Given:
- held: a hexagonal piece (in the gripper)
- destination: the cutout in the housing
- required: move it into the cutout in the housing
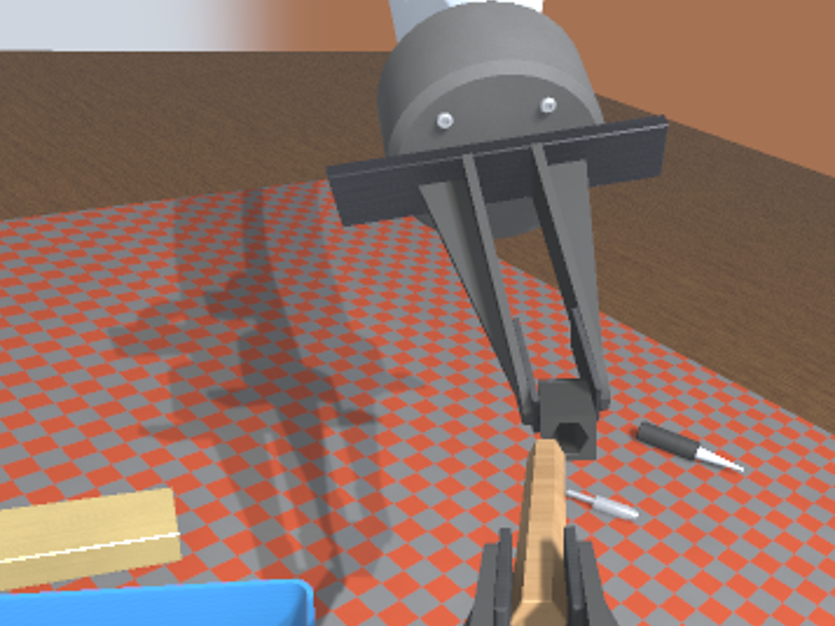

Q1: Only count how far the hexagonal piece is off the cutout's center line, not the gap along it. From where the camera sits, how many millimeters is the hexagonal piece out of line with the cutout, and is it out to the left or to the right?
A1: 6.5 mm, to the left

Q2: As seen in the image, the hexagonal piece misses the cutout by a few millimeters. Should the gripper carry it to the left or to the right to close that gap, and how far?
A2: To the right, 6.5 mm

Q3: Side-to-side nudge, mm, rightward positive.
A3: 6.5 mm

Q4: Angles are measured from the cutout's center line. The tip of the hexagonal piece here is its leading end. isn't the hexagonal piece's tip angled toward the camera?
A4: no

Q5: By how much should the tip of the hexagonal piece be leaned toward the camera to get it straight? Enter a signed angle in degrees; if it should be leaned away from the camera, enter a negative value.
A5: 6°

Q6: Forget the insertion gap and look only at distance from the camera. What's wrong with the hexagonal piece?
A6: Too far from the camera.

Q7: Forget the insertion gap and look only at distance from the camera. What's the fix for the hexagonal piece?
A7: Move it toward the camera.

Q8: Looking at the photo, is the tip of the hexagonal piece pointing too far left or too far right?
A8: It's pointing too far right.
